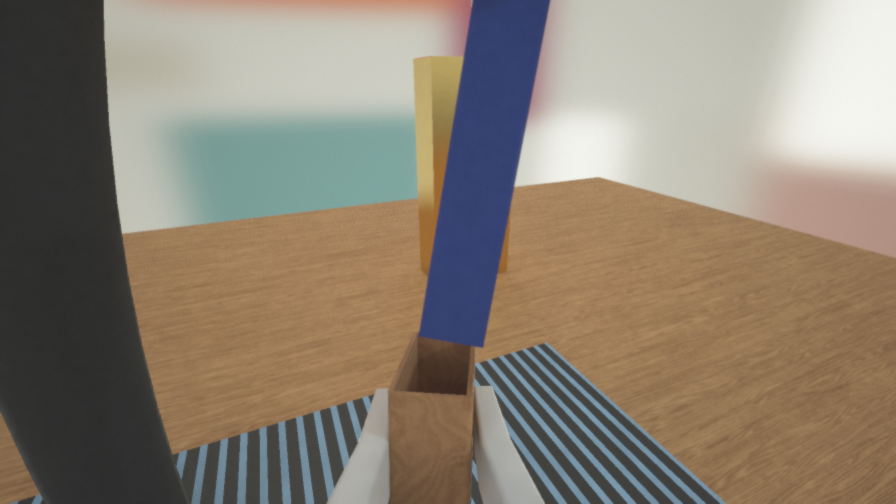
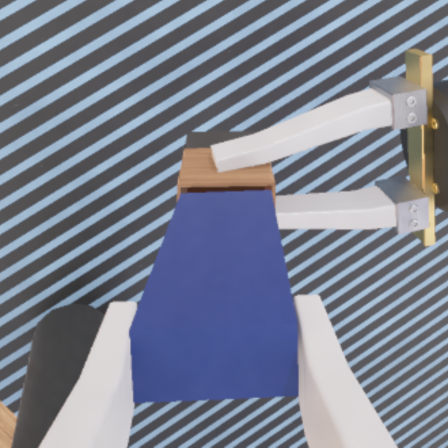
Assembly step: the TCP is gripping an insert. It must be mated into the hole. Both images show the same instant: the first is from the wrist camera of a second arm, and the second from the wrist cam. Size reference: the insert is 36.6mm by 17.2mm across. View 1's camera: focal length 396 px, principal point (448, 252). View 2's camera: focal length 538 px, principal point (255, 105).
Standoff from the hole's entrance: 13.7 mm
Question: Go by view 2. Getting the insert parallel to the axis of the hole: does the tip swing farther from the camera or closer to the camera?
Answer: Closer
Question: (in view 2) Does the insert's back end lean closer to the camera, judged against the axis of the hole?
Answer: Yes
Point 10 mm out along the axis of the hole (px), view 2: (226, 218)
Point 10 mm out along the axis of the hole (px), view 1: (438, 329)
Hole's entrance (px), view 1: (438, 359)
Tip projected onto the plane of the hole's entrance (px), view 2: (226, 197)
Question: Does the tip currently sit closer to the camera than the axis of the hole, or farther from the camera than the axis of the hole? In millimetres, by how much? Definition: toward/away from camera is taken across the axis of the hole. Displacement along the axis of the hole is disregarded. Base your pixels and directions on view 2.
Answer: 4.7 mm closer
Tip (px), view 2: (226, 212)
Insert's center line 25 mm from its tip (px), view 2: (225, 235)
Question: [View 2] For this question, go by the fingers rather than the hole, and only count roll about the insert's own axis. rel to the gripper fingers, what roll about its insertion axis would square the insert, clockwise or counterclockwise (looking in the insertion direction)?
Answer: clockwise
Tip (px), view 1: (453, 318)
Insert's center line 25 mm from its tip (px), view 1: (467, 239)
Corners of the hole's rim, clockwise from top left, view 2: (180, 187), (272, 185), (271, 226), (181, 228)
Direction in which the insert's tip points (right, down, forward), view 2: [-0.03, -0.13, 0.99]
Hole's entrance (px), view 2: (226, 207)
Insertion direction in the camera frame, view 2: [-0.06, -0.28, 0.96]
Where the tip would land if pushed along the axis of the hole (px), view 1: (453, 360)
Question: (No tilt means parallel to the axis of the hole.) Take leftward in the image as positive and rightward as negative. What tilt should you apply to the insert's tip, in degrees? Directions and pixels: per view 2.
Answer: 2°
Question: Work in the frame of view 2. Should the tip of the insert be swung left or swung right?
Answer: It should be swung left.
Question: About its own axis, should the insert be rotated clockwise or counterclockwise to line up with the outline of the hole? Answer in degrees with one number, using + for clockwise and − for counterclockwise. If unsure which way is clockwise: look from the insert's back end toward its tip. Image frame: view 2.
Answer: 2
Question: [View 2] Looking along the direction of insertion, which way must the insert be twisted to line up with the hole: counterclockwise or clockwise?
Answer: clockwise
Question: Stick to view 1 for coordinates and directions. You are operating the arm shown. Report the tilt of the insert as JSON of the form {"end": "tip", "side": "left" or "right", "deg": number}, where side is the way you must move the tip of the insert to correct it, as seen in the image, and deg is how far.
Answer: {"end": "tip", "side": "right", "deg": 9}
